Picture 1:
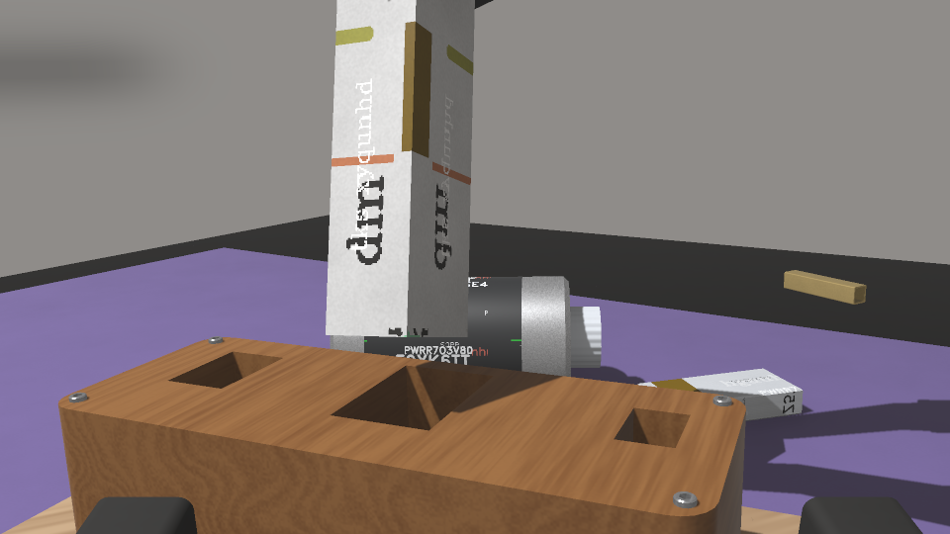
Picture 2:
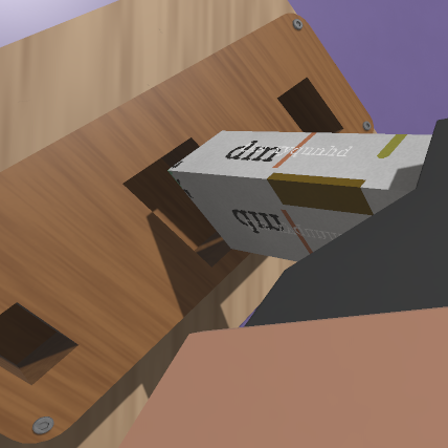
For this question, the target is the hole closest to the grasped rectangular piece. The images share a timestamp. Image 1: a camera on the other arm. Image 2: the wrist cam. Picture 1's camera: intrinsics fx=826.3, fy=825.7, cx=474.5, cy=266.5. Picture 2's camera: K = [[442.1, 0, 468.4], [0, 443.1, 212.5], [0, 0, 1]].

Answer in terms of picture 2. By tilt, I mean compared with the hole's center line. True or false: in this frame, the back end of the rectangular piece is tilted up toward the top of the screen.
False
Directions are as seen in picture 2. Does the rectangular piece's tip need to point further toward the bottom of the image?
Yes
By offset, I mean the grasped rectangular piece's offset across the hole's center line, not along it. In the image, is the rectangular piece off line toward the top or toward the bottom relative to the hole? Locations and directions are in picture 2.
Toward the top
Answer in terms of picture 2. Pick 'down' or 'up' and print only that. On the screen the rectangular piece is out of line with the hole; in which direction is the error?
up
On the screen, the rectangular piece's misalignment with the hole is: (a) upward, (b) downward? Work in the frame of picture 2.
(a) upward
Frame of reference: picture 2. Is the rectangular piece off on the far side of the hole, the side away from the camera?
Yes
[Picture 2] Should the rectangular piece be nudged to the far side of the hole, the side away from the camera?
No
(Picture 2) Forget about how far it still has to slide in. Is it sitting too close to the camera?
No
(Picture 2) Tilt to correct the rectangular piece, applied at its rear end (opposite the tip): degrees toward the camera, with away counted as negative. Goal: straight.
11°
